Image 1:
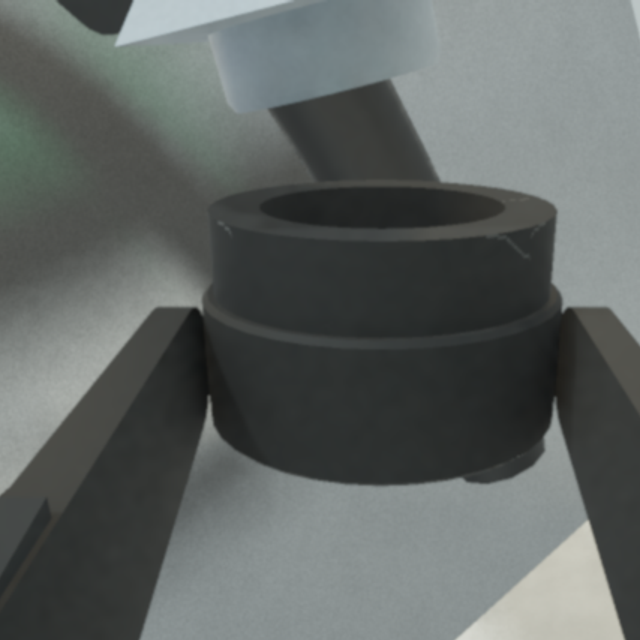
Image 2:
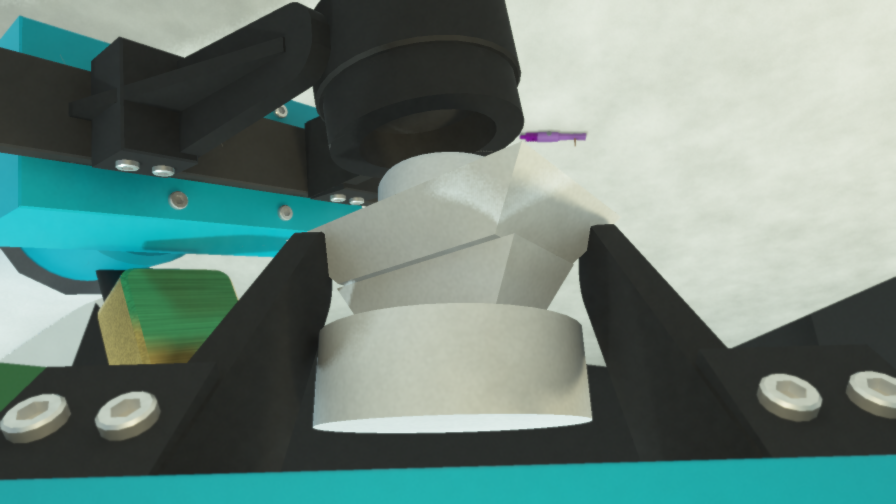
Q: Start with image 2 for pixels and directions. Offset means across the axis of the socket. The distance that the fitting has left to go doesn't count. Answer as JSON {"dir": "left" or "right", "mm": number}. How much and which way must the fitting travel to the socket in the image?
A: {"dir": "left", "mm": 2.2}
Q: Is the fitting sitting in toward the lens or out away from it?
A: in
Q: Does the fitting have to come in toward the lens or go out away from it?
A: out
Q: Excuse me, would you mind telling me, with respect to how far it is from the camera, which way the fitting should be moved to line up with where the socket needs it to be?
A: Farther from the camera
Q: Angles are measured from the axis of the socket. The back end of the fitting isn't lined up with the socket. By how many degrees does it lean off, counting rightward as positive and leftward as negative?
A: -9°
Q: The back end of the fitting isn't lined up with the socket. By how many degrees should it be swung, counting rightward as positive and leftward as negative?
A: +9°
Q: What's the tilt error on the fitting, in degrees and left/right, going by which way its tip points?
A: 9° right
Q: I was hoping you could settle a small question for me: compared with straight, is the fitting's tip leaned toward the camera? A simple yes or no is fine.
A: No
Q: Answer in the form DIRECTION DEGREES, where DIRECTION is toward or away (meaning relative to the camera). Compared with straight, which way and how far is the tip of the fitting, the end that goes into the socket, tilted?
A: away 10
